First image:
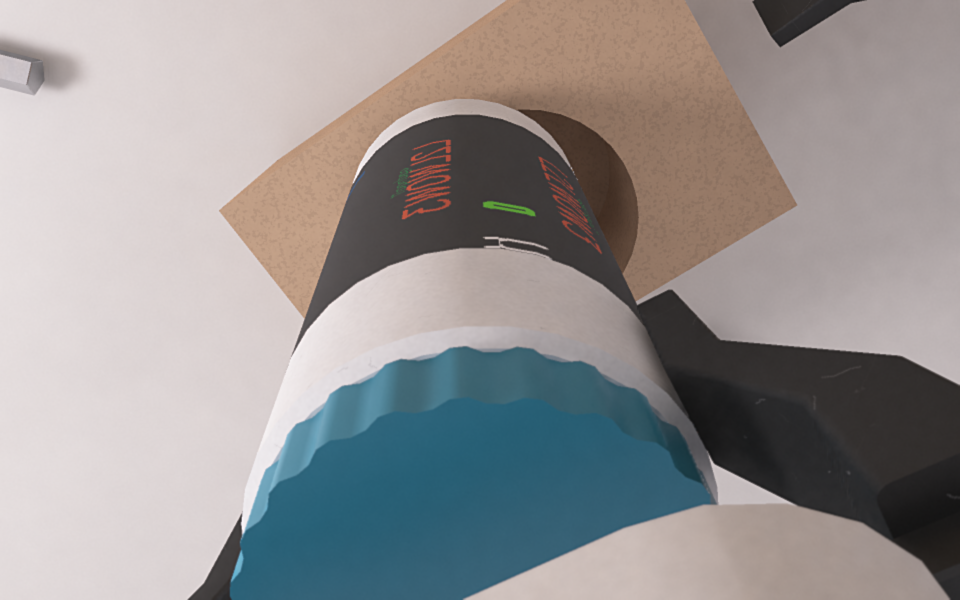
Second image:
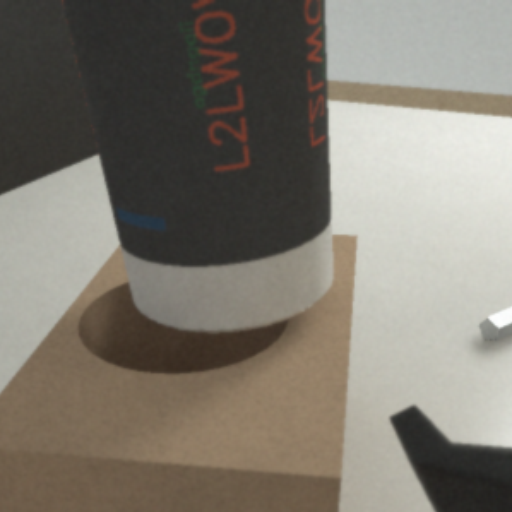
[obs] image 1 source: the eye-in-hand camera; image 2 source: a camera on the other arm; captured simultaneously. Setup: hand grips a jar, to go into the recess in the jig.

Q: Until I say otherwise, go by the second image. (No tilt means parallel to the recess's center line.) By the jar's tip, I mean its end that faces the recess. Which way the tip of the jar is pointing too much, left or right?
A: It points too much to the right.
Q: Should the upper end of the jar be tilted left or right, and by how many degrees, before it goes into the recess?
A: Right, 4 degrees
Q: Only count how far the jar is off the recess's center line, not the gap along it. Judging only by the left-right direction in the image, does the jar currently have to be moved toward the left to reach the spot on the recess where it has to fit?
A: Yes
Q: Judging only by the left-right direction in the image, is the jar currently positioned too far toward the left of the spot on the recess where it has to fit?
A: No
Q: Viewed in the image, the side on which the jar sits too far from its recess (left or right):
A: Right
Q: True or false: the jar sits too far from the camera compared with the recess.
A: True
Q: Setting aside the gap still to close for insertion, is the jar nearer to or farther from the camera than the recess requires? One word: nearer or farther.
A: farther
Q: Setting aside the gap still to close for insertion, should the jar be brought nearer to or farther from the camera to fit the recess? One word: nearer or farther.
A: nearer
